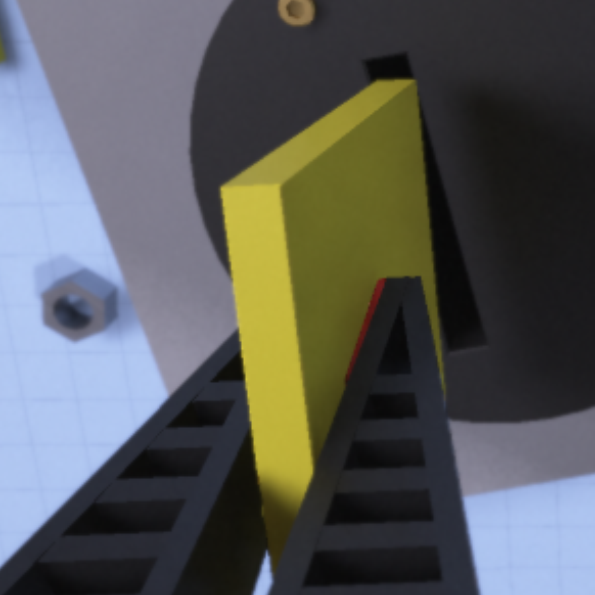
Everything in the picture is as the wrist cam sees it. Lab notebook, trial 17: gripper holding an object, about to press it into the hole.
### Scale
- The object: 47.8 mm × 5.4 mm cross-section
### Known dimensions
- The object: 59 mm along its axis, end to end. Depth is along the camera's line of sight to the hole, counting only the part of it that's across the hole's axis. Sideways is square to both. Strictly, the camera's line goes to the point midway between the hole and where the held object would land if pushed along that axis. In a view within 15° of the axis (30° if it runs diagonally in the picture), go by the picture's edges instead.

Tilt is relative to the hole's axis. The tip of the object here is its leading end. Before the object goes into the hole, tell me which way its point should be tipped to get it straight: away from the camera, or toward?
Toward

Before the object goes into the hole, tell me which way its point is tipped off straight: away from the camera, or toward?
Away

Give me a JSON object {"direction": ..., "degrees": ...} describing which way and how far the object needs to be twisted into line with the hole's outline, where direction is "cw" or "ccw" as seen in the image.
{"direction": "ccw", "degrees": 8}
